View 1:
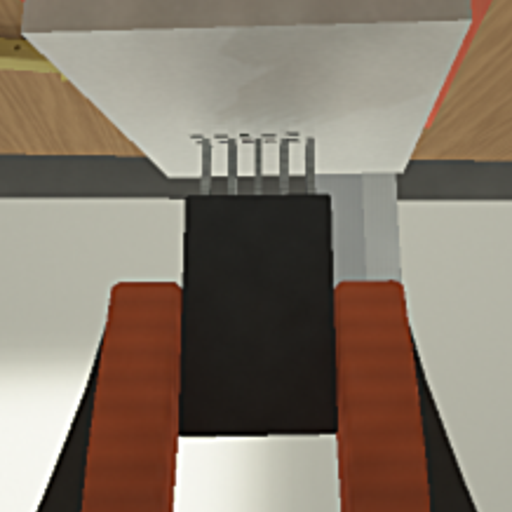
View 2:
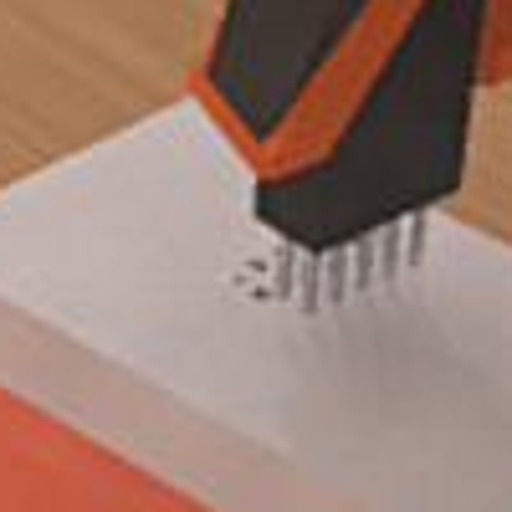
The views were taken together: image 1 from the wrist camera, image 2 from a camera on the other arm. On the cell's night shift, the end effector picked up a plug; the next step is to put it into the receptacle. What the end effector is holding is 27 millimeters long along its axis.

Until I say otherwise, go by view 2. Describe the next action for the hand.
Roll the plug 5° counterclockwise, as seen from its back end. Move the plug 3.7 mm left and 5.1 mm to the far side. Then guide it straight in.
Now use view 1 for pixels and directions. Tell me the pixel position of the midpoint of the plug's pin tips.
(258, 142)
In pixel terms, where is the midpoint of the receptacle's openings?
(246, 138)
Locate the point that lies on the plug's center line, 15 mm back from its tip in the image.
(258, 298)
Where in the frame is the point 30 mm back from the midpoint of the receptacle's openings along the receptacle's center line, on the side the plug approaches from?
(244, 443)
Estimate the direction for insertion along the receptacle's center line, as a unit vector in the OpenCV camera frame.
[-0.01, -0.95, 0.31]
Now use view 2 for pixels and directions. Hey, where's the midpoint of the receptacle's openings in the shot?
(297, 259)
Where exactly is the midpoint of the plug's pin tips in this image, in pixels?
(348, 280)
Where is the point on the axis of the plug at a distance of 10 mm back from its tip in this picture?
(363, 150)
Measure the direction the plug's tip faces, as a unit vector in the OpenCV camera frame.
[-0.05, 0.76, 0.65]
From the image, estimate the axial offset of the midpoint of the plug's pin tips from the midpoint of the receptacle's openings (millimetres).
1.9 mm
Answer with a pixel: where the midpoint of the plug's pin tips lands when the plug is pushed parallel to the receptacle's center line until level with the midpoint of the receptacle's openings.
(346, 303)
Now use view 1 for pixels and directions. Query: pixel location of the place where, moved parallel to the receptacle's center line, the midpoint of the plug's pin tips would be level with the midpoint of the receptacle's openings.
(258, 124)
